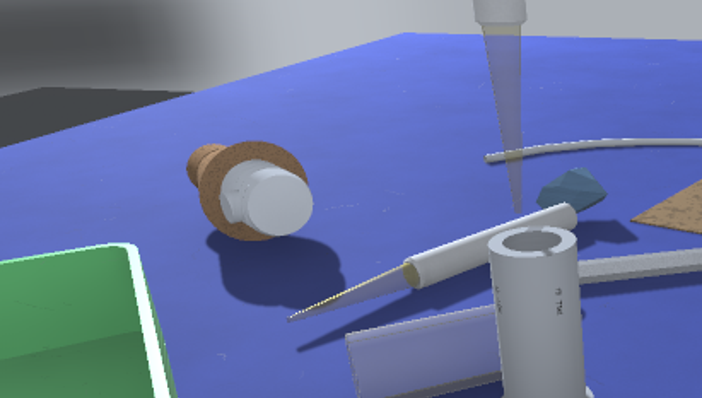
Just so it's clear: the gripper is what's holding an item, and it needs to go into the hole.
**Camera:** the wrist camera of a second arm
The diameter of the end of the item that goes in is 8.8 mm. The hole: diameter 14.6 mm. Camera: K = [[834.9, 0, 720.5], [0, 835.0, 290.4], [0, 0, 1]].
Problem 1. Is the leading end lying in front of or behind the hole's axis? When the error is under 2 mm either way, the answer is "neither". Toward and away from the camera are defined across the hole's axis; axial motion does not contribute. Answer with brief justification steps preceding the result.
Leading end at (518, 212), hole at (532, 241)
Gap along the axis ≈ 5.4 mm
Pushed straight in, it lands at (520, 232)
Its miss has a component of 9.1 px away from the viewer
Scale that way ≈ 1.37 px/mm
Offset = 9.1 / 1.37 = 6.6 mm
Final answer: behind
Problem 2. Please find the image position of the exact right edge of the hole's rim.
(562, 238)
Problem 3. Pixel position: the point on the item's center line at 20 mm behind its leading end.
(511, 134)
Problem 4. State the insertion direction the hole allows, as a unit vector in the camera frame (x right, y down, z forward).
[-0.01, 0.91, 0.41]
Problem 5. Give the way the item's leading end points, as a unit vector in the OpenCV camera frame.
[-0.01, 0.91, 0.41]
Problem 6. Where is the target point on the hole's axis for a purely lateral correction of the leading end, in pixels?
(530, 220)
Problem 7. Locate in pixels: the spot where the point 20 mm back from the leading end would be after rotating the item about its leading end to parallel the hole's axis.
(511, 134)
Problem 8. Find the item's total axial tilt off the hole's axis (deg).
0
